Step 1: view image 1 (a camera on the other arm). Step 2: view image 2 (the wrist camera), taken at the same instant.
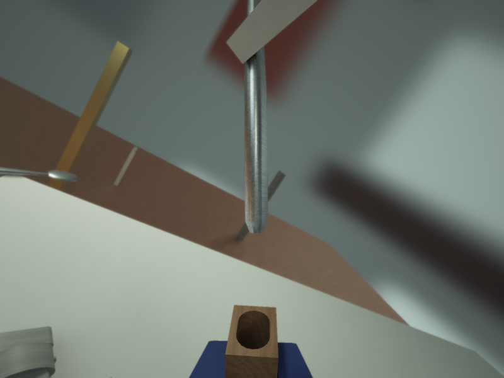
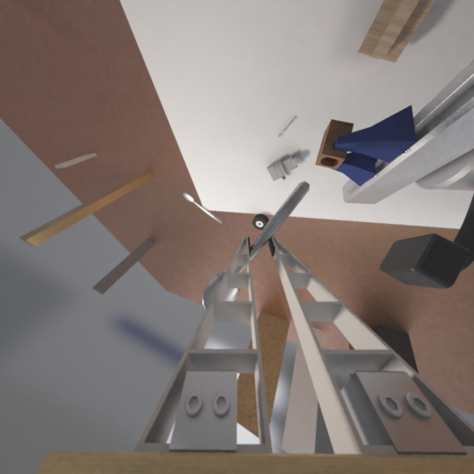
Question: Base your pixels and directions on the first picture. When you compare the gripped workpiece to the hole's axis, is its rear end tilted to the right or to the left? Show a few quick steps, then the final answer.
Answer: Leading end at [257, 232]
50 mm back along its center line: [255, 93]
If it were straight, that would be at [262, 78]
The difference has a component of 6.8 px to the left
At about 3.02 px/mm, that's 6.8 / 3.02 = 2.3 mm
Its rear end leans asin(2.3 / 50) = 3° that way, so its leading end points to the right
So: left
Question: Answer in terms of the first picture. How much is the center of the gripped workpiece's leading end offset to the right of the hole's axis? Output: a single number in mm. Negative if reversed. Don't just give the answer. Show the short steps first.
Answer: Leading end at [257, 232], hole at [253, 328]
Gap along the axis ≈ 27.4 mm
Pushed straight in, it lands at [254, 298]
Its miss has a component of 0.2 px to the right
Scale that way ≈ 2.83 px/mm
Offset = 0.2 / 2.83 = 0.1 mm
So: +0.1
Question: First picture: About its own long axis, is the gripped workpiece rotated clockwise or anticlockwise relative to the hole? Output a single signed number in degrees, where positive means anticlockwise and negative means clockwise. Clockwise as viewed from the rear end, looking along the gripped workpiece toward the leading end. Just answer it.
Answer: -17
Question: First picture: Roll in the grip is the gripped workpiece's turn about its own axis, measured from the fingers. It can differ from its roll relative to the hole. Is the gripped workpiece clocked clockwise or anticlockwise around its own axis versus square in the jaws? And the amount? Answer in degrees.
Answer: clockwise, 9°
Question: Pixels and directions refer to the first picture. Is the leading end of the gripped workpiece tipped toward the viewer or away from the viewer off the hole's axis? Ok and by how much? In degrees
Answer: toward, 20°
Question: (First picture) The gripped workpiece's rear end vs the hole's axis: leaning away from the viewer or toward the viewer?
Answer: away
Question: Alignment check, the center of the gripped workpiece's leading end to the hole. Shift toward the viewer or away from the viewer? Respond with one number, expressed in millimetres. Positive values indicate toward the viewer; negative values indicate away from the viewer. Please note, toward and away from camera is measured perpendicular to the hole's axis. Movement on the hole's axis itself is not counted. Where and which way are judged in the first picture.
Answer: +14.5
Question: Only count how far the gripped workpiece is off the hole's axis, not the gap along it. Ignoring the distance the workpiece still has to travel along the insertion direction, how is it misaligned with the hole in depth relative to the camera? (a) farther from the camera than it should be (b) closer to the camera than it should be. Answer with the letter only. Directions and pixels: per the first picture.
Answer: a
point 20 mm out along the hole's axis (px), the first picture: [255, 274]
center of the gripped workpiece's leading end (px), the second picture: [306, 183]
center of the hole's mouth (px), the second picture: [329, 162]
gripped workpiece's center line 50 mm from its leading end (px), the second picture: [273, 225]
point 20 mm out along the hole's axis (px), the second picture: [324, 180]
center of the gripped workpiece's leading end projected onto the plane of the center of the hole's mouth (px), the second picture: [313, 158]
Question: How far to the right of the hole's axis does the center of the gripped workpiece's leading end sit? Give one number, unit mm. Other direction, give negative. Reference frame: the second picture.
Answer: -14.2
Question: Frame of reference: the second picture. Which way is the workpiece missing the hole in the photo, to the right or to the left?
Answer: It's missing it to the left.
